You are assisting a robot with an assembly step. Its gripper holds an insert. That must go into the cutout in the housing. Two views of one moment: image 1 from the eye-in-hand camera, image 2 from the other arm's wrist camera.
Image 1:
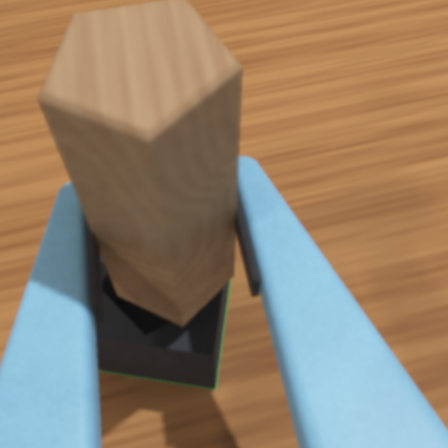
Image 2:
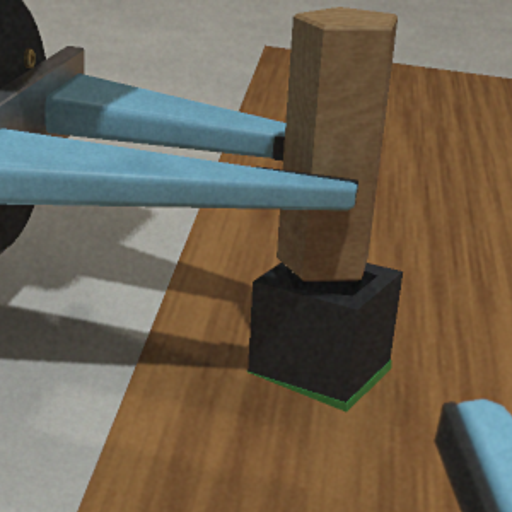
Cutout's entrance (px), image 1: x=157, y=277
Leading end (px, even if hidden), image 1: x=173, y=269
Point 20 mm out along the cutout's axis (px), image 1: x=147, y=235
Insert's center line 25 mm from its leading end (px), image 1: x=163, y=210
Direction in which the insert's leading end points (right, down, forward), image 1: [0.06, 0.55, 0.83]
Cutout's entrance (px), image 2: x=328, y=276
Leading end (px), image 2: x=324, y=265
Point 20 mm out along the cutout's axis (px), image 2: x=336, y=205
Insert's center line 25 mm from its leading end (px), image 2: x=333, y=173
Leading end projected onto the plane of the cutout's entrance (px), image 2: x=323, y=281
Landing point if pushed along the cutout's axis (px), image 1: x=175, y=278
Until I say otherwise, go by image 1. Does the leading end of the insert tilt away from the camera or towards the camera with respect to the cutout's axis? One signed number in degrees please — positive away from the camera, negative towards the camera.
0.0
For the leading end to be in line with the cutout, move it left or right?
Left
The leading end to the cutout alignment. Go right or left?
Left
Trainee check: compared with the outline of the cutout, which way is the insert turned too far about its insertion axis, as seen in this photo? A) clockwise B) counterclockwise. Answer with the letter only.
B
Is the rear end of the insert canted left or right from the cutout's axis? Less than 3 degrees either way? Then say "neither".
neither
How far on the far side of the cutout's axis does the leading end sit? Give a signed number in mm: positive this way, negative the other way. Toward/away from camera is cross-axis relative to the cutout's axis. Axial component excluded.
-1.2
